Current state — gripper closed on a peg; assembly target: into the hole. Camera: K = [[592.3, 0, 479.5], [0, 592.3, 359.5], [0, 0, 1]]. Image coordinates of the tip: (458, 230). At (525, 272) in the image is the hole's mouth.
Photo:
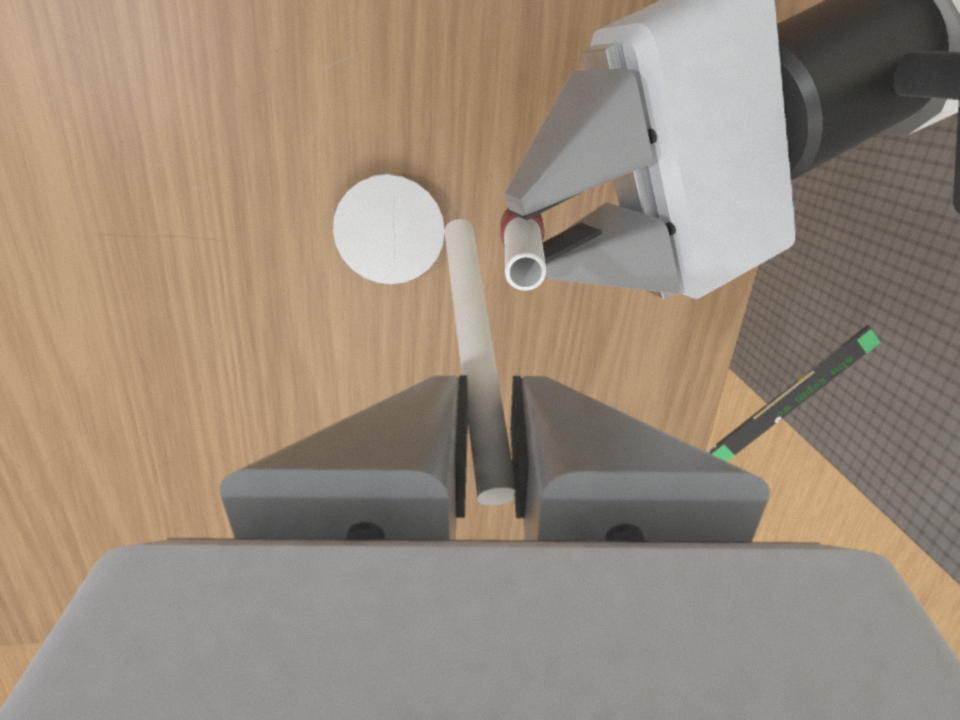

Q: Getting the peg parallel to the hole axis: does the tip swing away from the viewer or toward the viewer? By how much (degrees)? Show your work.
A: Tip at (458, 230)
50 mm back along its center line: (480, 382)
If it were straight, that would be at (443, 322)
The difference has a component of 67.8 px away from the viewer
At about 4.05 px/mm, that's 67.8 / 4.05 = 16.7 mm
Its back end leans asin(16.7 / 50) = 20° that way, so its tip points toward the viewer
=> 20° away
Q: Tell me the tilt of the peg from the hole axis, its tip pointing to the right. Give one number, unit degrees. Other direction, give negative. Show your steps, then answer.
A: Tip at (458, 230)
50 mm back along its center line: (480, 382)
If it were straight, that would be at (443, 322)
The difference has a component of 35.6 px to the right
At about 4.8 px/mm, that's 35.6 / 4.8 = 7.4 mm
Its back end leans asin(7.4 / 50) = 9° that way, so its tip points to the left
=> -9
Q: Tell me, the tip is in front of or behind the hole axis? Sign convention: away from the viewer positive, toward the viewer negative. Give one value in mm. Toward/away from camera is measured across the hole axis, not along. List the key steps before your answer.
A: Tip at (458, 230), hole at (525, 272)
Gap along the axis ≈ 19.3 mm
Pushed straight in, it lands at (462, 207)
Its miss has a component of 64.1 px toward the viewer
Scale that way ≈ 3.1 px/mm
Offset = 64.1 / 3.1 = 20.7 mm
=> -20.7
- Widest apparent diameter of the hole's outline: 33 px
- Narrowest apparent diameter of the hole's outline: 30 px
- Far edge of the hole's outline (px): (524, 287)
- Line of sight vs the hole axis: 25°
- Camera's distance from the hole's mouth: 18.9 cm
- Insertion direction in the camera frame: [0.03, -0.55, 0.84]
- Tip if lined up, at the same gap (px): (527, 300)
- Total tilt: 21°
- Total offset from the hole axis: 28.5 mm
